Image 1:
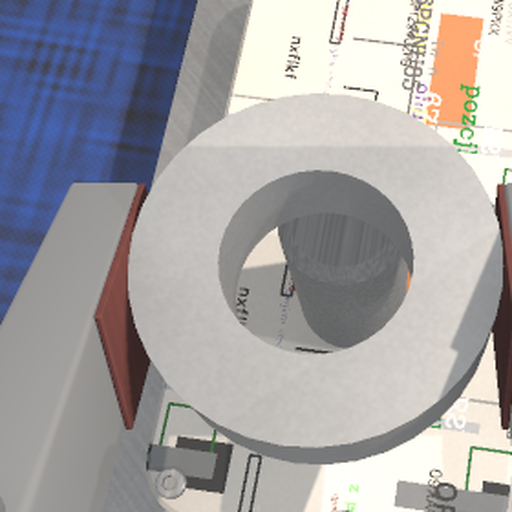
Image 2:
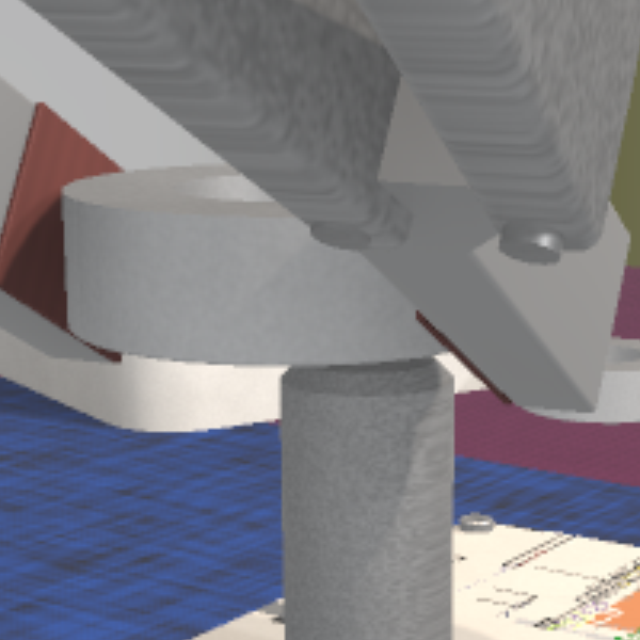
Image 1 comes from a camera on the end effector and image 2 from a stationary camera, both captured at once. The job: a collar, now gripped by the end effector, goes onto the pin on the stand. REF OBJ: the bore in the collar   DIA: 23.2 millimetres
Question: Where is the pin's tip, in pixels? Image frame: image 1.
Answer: (342, 217)
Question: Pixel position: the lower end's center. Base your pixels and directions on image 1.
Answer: (324, 294)
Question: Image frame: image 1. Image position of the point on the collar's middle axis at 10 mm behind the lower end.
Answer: (318, 269)
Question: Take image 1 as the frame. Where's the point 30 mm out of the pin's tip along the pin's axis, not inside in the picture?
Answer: (326, 116)
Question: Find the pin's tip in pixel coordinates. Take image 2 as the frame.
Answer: (367, 359)
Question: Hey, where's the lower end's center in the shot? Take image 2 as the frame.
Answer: (292, 321)
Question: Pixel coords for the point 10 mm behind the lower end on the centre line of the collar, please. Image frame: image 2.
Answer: (291, 222)
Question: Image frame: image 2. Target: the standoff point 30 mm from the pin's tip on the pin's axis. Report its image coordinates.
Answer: (365, 74)
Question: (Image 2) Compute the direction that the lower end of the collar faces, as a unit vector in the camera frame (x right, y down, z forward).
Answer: [-0.01, 0.97, 0.26]
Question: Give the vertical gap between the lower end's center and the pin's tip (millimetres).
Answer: 6.2
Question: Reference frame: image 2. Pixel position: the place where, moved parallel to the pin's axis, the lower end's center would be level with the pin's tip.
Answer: (293, 381)
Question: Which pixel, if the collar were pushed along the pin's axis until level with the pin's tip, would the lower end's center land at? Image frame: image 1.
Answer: (327, 308)
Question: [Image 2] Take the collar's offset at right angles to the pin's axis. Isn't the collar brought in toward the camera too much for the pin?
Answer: Yes
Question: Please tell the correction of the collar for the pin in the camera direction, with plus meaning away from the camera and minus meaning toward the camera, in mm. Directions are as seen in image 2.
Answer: +11.2 mm
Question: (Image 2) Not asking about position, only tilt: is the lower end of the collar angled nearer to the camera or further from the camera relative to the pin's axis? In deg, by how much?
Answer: 0°
